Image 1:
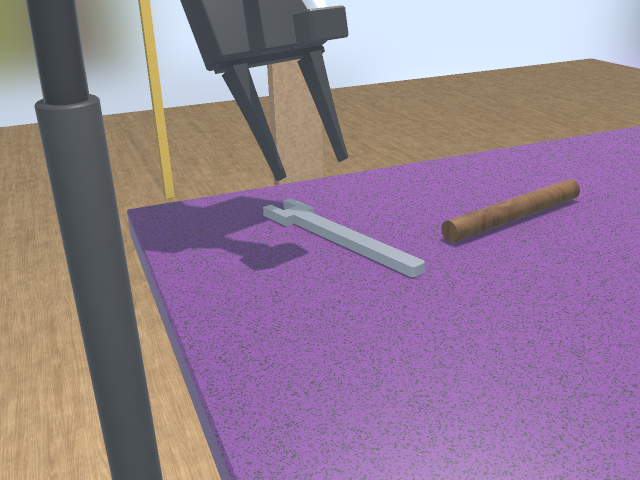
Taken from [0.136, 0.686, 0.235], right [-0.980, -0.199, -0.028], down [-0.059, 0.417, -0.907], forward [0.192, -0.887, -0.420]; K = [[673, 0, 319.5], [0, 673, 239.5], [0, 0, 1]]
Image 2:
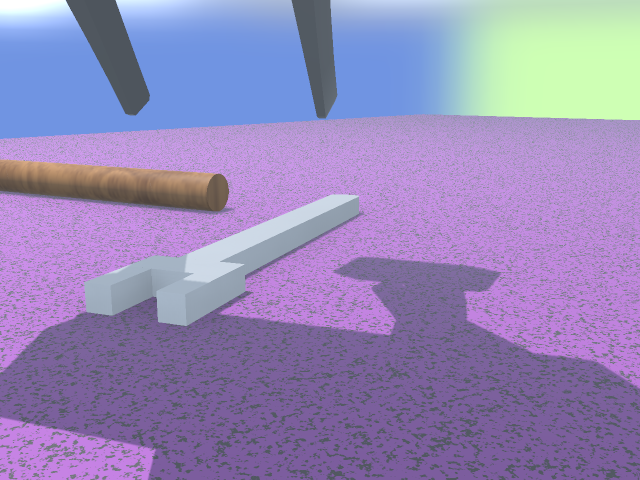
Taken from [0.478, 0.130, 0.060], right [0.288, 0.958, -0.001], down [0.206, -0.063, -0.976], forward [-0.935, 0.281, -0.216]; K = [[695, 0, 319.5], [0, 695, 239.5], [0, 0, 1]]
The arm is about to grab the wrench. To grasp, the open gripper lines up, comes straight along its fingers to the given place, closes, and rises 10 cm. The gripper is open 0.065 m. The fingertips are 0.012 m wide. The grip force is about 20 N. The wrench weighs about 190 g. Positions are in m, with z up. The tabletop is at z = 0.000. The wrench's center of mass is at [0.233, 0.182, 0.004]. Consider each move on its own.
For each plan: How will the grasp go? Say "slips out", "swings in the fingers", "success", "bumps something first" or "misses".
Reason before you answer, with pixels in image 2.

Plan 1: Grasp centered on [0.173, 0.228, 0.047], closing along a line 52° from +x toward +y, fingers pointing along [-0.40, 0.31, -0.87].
Open fingertips: [266, 116] and [401, 118]
Their height above the table: 0.047 m
Way in: clear.
Between the pads: nothing. They close 0.041 m short of it.
Answer: misses

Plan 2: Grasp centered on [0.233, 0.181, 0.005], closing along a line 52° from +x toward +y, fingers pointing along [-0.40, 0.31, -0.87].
Open fingertips: [183, 234] and [343, 248]
Their height above the table: 0.005 m
Way in: clear.
The fingers overlap it by 0.008 m from their tips.
Width at the pads: 0.013 m
Once gripped, the pads press on it head-on.
Weight: about 190 g
Center of mass: [263, 242]
The pads can hold that.
Answer: success

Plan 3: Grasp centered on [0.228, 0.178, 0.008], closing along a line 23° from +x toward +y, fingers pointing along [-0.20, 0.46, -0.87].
Open fingertips: [205, 219] and [304, 246]
Their height above the table: 0.008 m
Way in: clear.
The fingers overlap it by 0.004 m from their tips.
They meet a corner or a slope.
That's too steep for friction to hold.
Answer: slips out

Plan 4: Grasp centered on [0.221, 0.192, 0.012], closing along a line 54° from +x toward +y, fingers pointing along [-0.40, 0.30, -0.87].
Open fingertips: [205, 210] and [361, 220]
Their height above the table: 0.012 m
Way in: clear.
Between the pads: nothing. They close 0.001 m short of it.
Answer: misses

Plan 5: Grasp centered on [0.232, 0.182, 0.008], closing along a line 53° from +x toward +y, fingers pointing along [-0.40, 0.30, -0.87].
Open fingertips: [186, 227] and [347, 239]
Their height above the table: 0.008 m
Way in: clear.
The fingers overlap it by 0.004 m from their tips.
Width at the pads: 0.014 m
Once gripped, the pads press on it head-on.
Weight: about 190 g
Center of mass: [263, 242]
The pads can hold that.
Answer: success

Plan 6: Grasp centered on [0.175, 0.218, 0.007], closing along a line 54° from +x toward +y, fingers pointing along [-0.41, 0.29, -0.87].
Open fingertips: [248, 201] and [382, 208]
Their height above the table: 0.007 m
Way in: clear.
The fingers overlap it by 0.005 m from their tips.
Width at the pads: 0.013 m
Once gripped, the pads press on it head-on.
Weight: about 190 g
Center of mass: [263, 242]
The pads can hold that.
Answer: success

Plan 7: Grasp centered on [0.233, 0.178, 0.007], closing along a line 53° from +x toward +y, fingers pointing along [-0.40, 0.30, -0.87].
Open fingertips: [176, 230] and [337, 243]
Their height above the table: 0.007 m
Way in: clear.
The fingers overlap it by 0.005 m from their tips.
Width at the pads: 0.013 m
Once gripped, the pads press on it head-on.
Weight: about 190 g
Center of mass: [263, 242]
The pads can hold that.
Answer: success

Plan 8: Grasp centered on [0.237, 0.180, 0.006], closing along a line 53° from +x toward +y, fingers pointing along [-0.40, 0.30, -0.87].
Open fingertips: [182, 233] and [346, 246]
Their height above the table: 0.006 m
Way in: clear.
The fingers overlap it by 0.006 m from their tips.
Width at the pads: 0.013 m
Once gripped, the pads press on it head-on.
Weight: about 190 g
Center of mass: [263, 242]
The pads can hold that.
Answer: success
